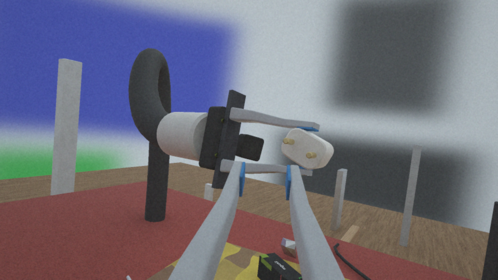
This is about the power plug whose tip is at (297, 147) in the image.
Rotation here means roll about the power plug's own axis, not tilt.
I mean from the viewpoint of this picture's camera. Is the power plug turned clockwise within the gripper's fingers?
Yes
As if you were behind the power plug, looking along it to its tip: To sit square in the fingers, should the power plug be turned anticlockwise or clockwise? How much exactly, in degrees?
23 deg clockwise
